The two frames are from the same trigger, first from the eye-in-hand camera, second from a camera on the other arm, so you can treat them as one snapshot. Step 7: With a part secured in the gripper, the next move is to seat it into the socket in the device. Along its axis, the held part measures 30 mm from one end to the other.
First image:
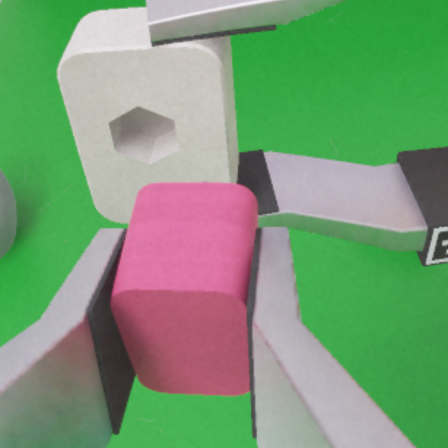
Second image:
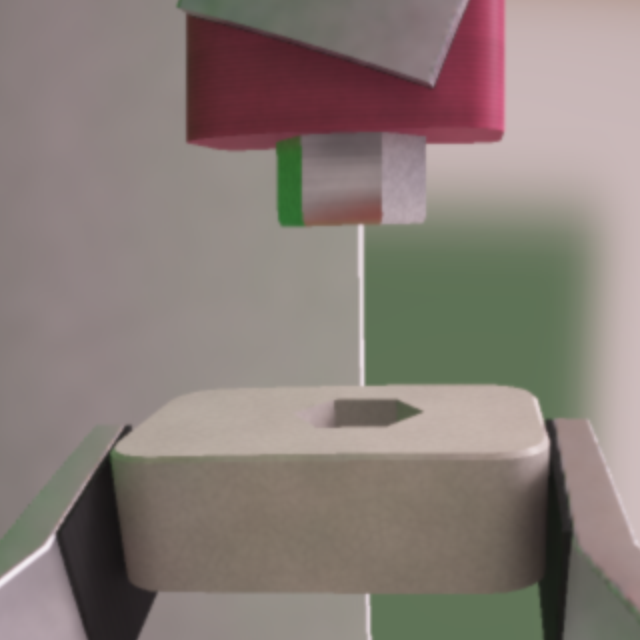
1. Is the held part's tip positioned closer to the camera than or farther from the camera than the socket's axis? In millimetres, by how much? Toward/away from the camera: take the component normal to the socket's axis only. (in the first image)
6.1 mm closer
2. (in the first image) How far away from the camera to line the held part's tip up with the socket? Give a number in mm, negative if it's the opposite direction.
6.1
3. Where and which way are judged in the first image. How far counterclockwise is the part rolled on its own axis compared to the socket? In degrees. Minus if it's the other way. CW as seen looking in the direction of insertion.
0.0
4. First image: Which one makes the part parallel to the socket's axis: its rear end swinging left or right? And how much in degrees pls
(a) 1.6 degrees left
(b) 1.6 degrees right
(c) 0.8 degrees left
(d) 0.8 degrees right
b
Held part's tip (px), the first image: [208, 208]
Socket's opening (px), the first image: [143, 136]
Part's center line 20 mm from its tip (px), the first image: [194, 295]
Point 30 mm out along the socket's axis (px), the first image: [118, 241]
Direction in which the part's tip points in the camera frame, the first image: [0.03, -0.83, 0.56]
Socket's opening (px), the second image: [358, 412]
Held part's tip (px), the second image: [351, 224]
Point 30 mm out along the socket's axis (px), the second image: [352, 167]
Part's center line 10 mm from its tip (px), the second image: [350, 126]
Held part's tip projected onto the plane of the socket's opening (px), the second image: [358, 449]
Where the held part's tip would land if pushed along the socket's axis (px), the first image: [218, 127]
